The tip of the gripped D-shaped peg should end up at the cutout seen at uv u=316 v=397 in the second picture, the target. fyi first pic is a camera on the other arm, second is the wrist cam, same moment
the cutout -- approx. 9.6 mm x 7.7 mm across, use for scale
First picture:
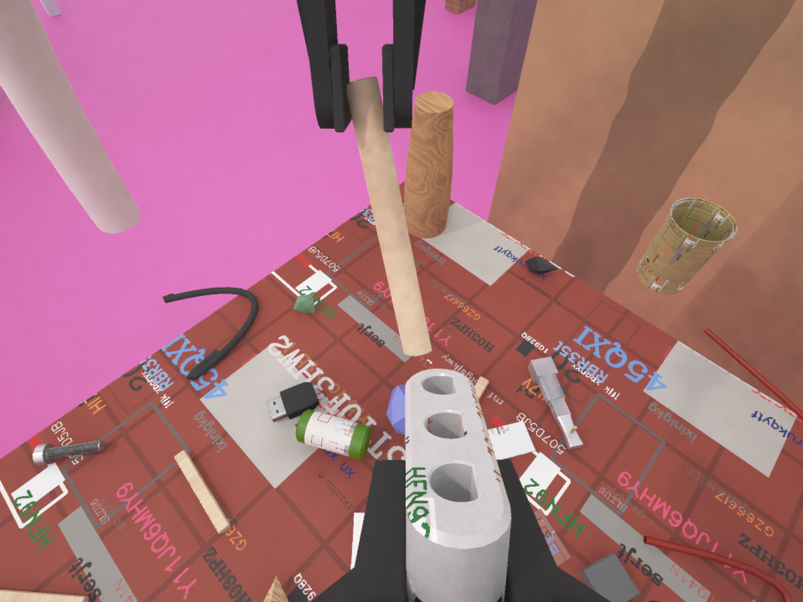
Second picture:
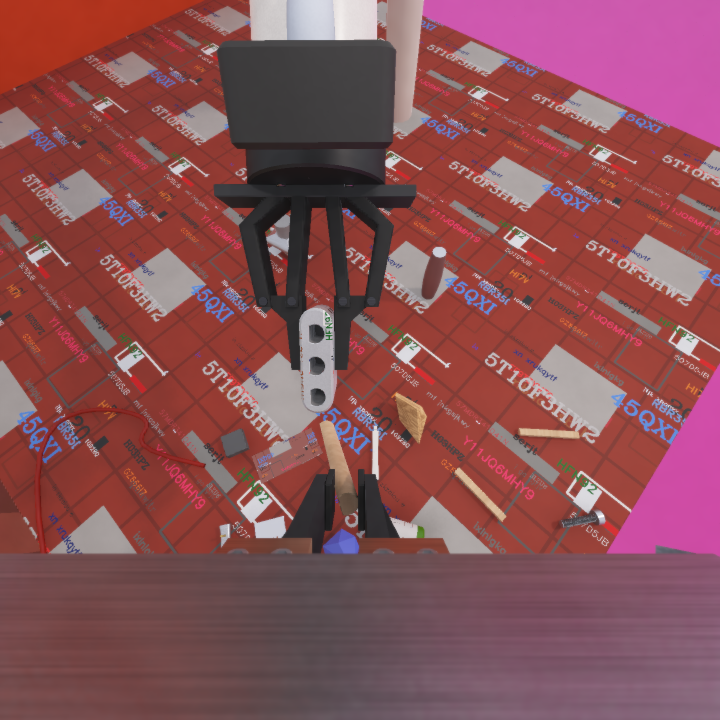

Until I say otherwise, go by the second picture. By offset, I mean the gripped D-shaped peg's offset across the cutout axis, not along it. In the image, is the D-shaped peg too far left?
No
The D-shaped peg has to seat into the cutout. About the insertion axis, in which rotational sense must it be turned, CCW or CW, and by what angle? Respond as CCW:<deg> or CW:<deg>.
CW:14
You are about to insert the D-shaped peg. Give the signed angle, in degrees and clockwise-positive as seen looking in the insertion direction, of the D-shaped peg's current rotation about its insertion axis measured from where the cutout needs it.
-14°
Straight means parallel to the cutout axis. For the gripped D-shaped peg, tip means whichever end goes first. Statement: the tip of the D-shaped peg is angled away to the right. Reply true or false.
false
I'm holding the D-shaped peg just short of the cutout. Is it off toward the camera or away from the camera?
It's off away from the camera.
